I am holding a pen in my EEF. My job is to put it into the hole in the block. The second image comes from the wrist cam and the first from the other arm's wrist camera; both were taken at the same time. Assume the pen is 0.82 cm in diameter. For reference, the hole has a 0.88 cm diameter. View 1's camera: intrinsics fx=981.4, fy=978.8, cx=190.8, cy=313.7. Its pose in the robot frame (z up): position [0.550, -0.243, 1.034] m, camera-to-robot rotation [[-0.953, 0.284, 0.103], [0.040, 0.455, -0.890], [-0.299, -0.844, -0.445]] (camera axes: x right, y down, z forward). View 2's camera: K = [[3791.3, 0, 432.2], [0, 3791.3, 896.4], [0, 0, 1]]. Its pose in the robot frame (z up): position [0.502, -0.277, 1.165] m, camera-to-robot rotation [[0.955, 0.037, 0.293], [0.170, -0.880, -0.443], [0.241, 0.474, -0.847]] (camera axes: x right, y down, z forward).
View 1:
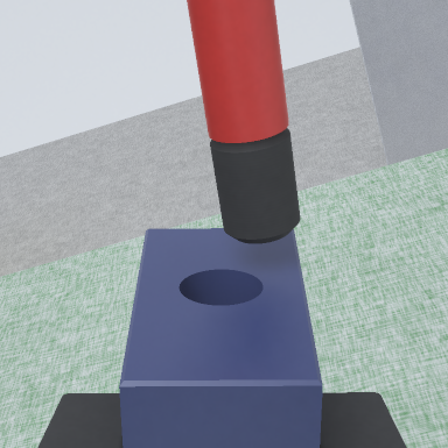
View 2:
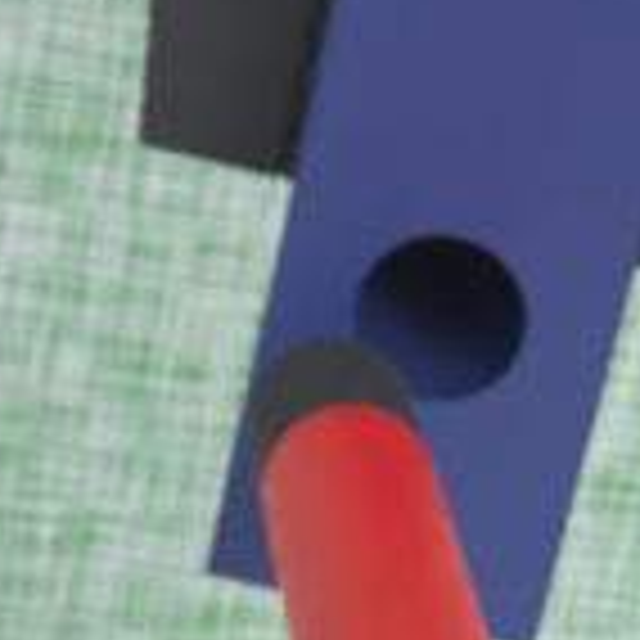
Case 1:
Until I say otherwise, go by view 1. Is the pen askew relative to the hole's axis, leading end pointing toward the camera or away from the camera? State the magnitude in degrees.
away, 2°

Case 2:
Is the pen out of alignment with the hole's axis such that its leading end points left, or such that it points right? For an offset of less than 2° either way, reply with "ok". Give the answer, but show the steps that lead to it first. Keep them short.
Leading end at (262, 231)
20 mm back along its center line: (236, 44)
If it were straight, that would be at (265, 40)
The difference has a component of 29.2 px left
At about 10.33 px/mm, that's 29.2 / 10.33 = 2.8 mm
Its tail end leans asin(2.8 / 20) = 8° that way, so its leading end points right
Answer: right

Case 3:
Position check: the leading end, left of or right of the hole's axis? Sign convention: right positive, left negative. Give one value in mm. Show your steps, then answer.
Leading end at (262, 231), hole at (221, 286)
Gap along the axis ≈ 4.4 mm
Pushed straight in, it lands at (262, 268)
Its miss has a component of 41.1 px right
Scale that way ≈ 9.4 px/mm
Offset = 41.1 / 9.4 = 4.4 mm
Answer: 4.4

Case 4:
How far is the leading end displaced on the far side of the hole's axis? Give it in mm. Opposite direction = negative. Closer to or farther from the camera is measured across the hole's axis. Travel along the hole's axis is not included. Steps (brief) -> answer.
View 1: leading end at (262, 231), hole at (221, 286)
View 2: leading end at (328, 410), hole at (440, 319)
Let g be the gap along the axis, d the offset away from view 1's camera, and s the offset to the right in view 1
s ≈ 4.4 mm
In view 1 it looks 5.9 mm out along the axis: 0.9 g + 0.43 d - 0.01 s = 5.9
In view 2 it looks 5.1 mm out along the axis: 0.31 g + 0.94 d - 0.14 s = 5.1
Solving: g = 4.4 mm, d = 4.6 mm
Answer: 4.6

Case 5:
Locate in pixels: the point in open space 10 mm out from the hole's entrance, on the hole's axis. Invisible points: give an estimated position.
(220, 196)

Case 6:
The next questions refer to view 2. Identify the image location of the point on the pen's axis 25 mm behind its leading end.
(376, 595)

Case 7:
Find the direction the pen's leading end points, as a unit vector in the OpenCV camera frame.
[-0.11, -0.44, 0.89]

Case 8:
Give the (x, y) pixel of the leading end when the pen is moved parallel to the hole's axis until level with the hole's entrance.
(333, 381)

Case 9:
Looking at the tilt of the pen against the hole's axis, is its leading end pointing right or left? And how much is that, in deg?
left, 8°

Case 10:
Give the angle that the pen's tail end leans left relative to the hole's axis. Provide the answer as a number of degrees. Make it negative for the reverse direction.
-8
